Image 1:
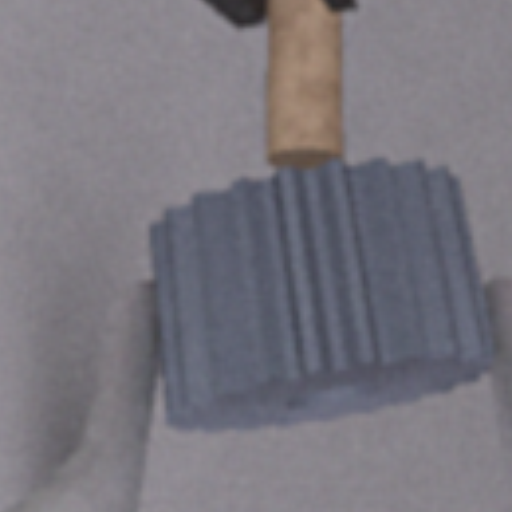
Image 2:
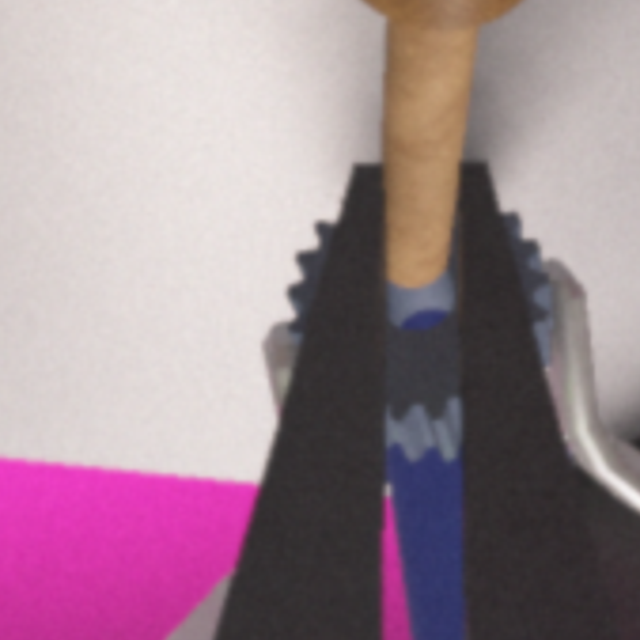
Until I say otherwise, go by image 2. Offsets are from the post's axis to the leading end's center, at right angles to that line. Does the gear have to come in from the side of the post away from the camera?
No
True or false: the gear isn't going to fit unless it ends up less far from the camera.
False
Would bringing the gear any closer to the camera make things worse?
Yes
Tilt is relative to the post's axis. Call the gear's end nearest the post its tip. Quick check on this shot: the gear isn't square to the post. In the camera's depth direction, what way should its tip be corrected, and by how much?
Away from the camera, 4°
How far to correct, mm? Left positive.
0.8 mm
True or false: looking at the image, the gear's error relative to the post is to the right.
True
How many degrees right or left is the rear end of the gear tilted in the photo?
8° right.
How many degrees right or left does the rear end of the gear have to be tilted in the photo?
8° left.
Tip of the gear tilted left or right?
Left
